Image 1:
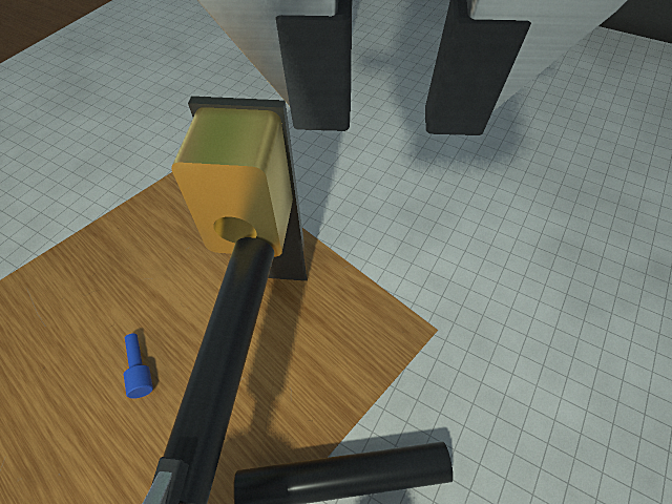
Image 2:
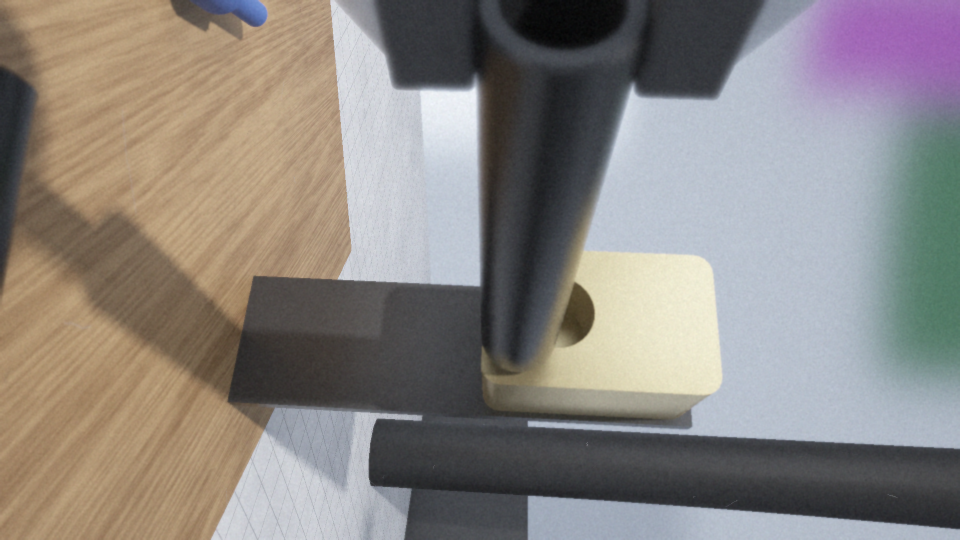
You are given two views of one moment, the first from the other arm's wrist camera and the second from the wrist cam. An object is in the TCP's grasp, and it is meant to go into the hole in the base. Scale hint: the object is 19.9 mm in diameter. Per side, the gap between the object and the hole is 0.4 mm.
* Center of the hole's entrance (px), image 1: [235, 230]
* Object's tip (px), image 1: [254, 249]
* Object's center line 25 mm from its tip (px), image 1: [241, 293]
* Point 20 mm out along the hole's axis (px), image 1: [225, 265]
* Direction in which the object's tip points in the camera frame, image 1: [0.14, -0.81, 0.58]
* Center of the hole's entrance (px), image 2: [557, 311]
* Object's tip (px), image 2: [518, 335]
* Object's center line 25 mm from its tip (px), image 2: [523, 299]
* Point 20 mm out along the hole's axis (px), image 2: [564, 284]
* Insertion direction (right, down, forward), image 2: [0.02, 0.39, 0.92]
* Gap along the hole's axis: 3.1 mm
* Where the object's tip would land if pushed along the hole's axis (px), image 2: [518, 339]
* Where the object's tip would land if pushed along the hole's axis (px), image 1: [256, 244]

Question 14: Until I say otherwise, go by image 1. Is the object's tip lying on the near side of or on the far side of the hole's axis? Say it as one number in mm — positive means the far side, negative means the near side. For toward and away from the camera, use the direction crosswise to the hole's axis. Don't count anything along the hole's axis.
+7.0

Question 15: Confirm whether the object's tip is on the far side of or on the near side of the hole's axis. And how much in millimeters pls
Far side, 7.0 mm

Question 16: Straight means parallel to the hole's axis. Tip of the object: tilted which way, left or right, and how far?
2.2° to the right

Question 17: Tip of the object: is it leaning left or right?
Right.

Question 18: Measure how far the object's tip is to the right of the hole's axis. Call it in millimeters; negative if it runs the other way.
+11.4

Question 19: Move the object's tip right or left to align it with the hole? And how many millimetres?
Left, 11.4 mm
